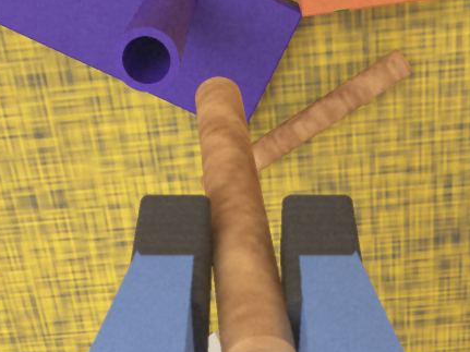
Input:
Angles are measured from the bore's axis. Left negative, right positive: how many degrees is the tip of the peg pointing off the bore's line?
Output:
-8°
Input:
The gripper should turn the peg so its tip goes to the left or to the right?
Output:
So the tip goes to the right.
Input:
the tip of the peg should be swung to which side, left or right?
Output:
right
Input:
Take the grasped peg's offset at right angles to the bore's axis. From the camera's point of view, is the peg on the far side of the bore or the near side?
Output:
The far side
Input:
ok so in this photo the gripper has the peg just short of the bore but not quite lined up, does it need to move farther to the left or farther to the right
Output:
farther to the left
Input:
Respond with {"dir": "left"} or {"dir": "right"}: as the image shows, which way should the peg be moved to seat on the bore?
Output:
{"dir": "left"}
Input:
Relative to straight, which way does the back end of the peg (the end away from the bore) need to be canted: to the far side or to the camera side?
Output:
Camera side
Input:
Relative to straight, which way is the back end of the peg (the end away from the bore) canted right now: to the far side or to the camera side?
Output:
Far side
